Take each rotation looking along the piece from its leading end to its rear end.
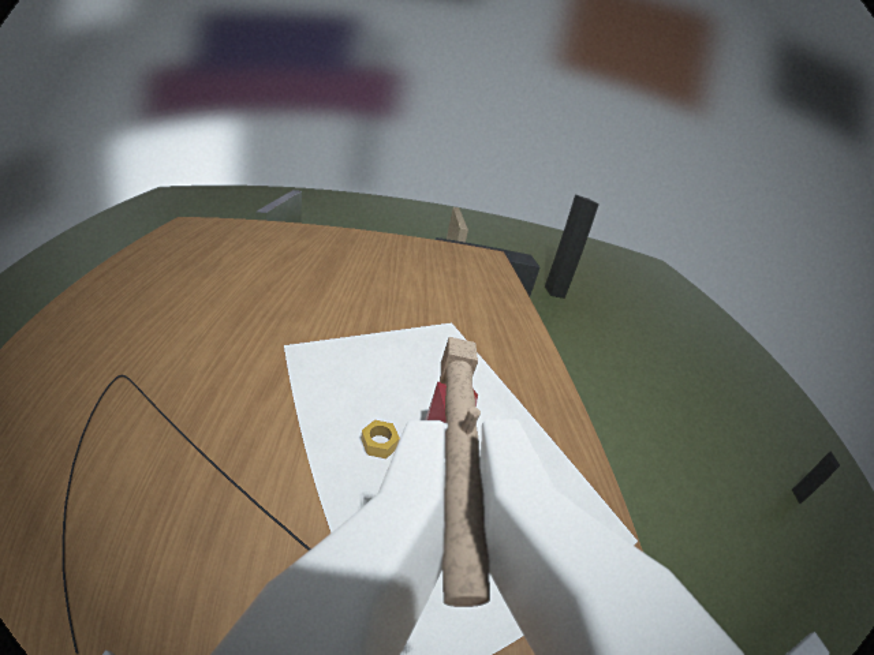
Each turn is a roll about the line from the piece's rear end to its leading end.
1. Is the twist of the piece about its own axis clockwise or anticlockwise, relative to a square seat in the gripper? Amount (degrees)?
16° anticlockwise
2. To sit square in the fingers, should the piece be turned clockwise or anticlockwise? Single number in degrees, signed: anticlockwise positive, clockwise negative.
-16
